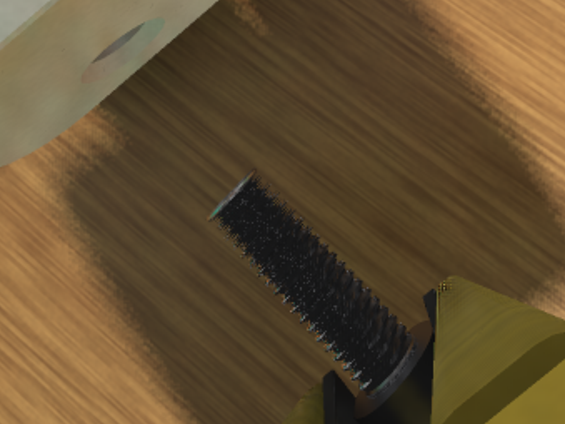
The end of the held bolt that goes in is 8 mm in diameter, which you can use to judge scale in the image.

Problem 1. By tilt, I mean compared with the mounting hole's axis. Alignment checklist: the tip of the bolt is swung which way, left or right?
left
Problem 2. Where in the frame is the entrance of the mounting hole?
x=123, y=50
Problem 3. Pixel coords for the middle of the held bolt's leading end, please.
x=230, y=192
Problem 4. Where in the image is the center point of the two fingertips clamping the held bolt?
x=400, y=360
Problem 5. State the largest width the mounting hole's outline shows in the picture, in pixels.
74
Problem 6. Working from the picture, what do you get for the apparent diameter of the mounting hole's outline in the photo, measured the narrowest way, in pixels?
18
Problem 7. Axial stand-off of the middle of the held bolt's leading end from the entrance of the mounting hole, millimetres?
20.3 mm
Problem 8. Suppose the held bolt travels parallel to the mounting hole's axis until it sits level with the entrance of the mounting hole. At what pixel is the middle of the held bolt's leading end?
x=124, y=50
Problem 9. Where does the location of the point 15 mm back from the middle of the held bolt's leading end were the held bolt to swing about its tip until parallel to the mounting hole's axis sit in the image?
x=316, y=307
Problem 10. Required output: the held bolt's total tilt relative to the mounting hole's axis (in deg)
6
